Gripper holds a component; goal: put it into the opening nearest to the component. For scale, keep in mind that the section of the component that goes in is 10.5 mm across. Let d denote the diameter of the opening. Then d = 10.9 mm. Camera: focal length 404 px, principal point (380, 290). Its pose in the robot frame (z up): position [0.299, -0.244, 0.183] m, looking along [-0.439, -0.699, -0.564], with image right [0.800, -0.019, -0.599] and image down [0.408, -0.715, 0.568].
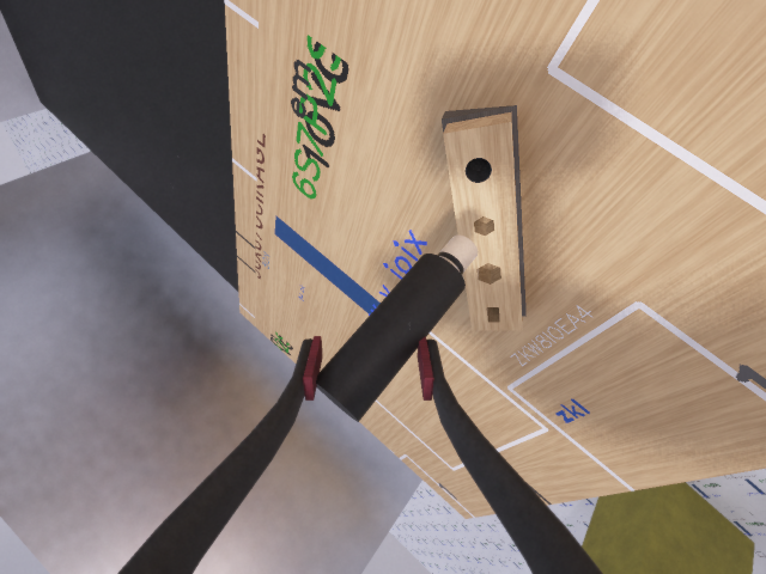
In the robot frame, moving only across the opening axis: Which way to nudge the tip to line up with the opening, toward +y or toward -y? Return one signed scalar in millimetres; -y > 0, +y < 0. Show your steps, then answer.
Move to the right ≈ 0.6 mm, along [0.92, 0.01, -0.39]
Move further from the camera ≈ -2.1 mm, along [0.05, -0.99, 0.10]
y: 0.6 × 0.01 + -2.1 × -0.99 = 2.1 mm
=> -2.1

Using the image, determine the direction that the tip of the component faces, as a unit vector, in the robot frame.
[0.07, 0.26, -0.96]

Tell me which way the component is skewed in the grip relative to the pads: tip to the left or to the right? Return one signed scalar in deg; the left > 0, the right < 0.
-39

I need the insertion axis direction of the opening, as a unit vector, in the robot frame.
[-0.39, -0.11, -0.92]

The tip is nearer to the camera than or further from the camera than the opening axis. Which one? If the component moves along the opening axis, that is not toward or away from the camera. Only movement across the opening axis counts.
further

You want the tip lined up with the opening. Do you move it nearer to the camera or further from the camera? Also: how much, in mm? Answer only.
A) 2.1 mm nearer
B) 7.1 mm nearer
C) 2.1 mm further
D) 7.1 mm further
A

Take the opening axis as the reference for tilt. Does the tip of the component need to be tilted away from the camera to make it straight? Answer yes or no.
yes

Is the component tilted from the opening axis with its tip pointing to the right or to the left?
right

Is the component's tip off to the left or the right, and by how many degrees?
The right, 26°

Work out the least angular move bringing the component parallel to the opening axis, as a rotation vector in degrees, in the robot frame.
[-21, 27, 6]

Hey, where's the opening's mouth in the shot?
(478, 170)

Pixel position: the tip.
(465, 246)

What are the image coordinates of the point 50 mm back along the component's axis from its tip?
(371, 357)

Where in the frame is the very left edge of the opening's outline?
(466, 169)

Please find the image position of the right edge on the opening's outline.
(490, 171)

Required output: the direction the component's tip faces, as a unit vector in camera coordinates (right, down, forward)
[0.63, -0.70, 0.33]

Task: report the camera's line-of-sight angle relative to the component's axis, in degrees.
58°

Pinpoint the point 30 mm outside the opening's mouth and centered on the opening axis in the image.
(474, 198)

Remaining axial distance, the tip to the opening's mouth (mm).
63.4 mm

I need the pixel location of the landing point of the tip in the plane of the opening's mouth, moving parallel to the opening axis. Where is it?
(476, 174)

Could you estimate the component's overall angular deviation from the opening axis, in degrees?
34°
